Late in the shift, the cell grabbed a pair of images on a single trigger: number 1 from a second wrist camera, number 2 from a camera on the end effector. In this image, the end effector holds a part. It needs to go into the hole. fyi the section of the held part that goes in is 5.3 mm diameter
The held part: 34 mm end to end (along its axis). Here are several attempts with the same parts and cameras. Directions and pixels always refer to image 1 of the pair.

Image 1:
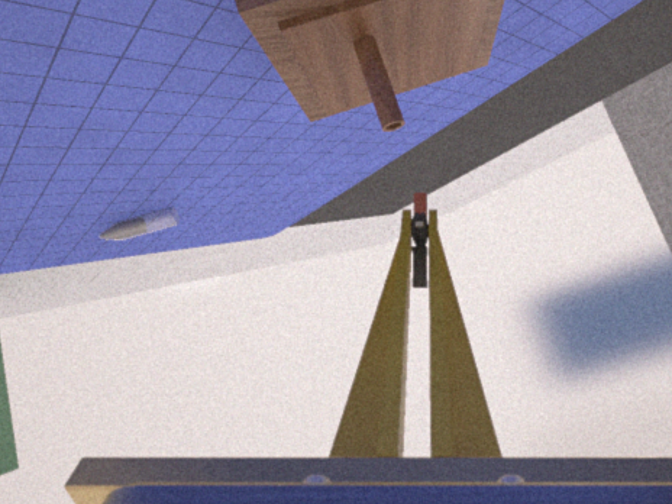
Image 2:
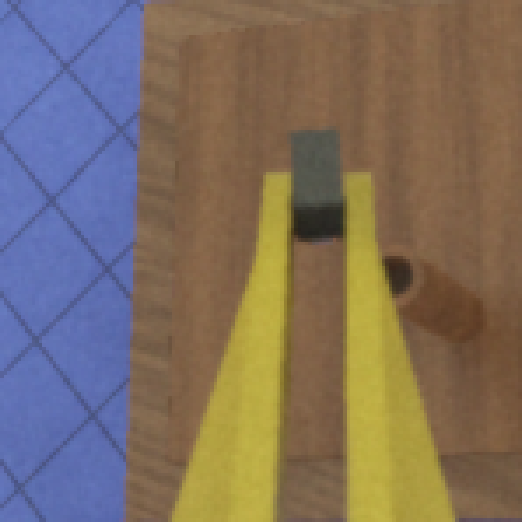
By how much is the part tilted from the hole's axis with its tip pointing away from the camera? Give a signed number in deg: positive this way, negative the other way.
4
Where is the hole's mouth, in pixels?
(393, 126)
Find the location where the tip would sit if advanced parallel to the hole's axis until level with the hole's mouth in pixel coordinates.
(396, 126)

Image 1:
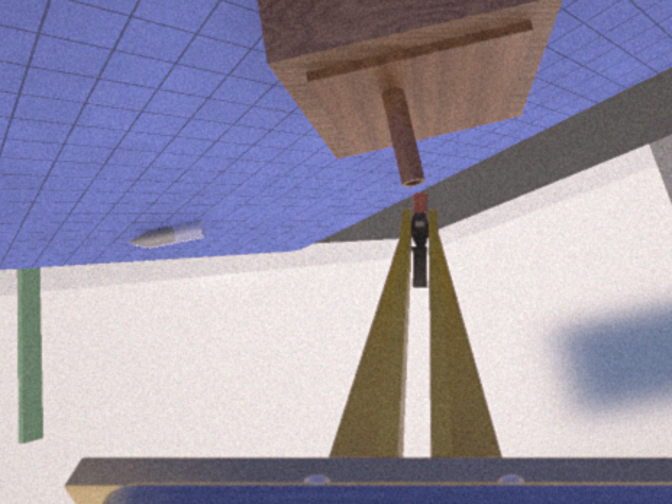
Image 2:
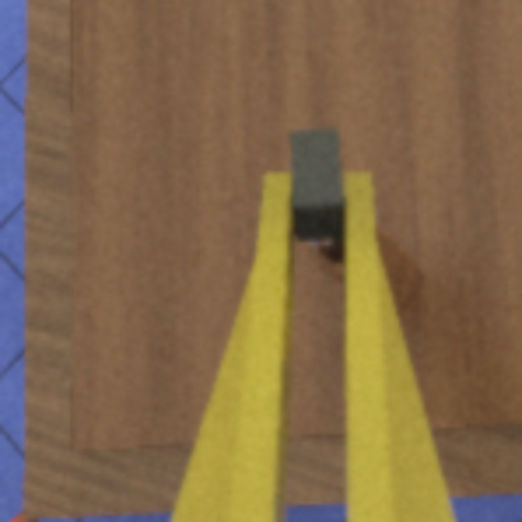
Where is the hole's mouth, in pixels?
(413, 183)
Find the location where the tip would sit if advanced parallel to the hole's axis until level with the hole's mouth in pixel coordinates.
(417, 183)
